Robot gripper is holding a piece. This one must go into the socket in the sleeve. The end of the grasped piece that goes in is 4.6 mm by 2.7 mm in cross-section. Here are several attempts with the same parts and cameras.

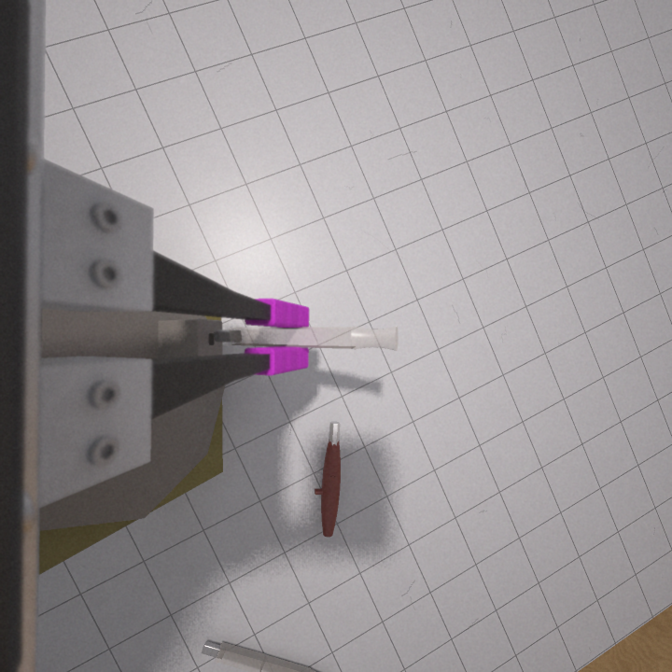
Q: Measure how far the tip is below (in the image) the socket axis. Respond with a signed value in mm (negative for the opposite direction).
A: -1
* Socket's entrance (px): (211, 339)
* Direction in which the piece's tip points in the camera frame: [-0.95, -0.02, 0.32]

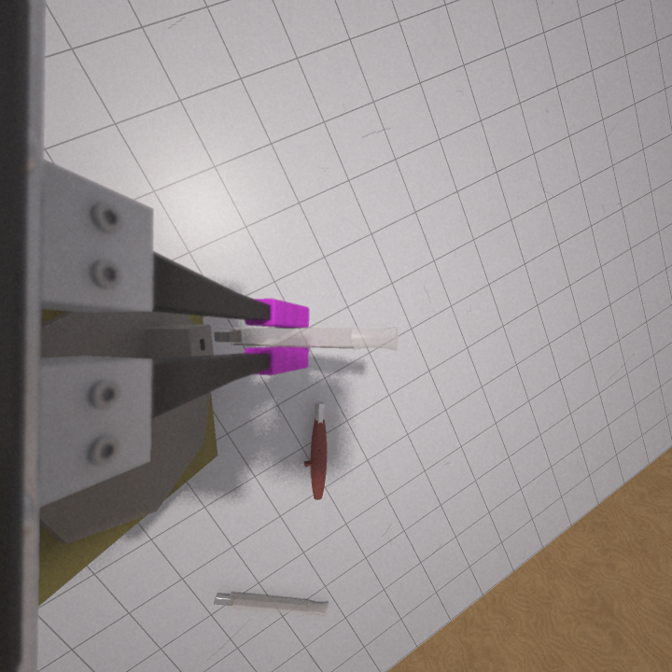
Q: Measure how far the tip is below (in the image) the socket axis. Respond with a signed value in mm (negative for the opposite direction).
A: -3
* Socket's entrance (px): (202, 344)
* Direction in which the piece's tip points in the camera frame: [-0.95, -0.02, 0.32]

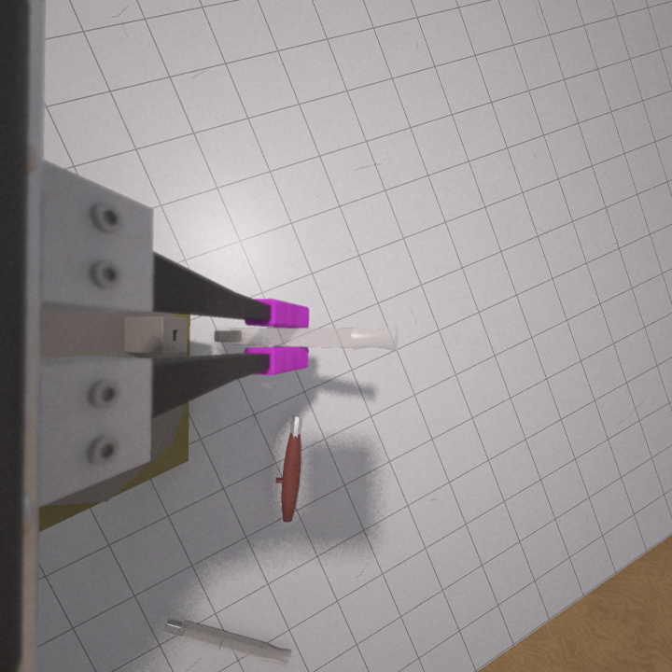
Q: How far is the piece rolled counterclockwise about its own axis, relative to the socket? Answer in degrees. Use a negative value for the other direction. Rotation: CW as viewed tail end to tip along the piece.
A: 0.0
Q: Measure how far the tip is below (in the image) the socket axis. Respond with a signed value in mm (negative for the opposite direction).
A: 0
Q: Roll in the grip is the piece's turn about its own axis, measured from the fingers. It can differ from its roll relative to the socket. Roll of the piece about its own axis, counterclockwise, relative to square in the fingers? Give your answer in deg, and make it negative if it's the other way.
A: 0.0
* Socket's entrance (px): (175, 335)
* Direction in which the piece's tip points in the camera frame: [-0.95, -0.02, 0.32]
